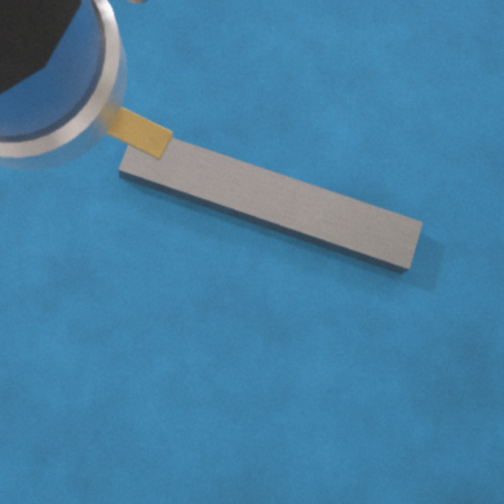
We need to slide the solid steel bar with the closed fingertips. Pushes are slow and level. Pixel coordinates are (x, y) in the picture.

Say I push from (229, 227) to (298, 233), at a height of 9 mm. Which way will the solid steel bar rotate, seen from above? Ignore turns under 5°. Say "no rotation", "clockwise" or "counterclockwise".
no rotation
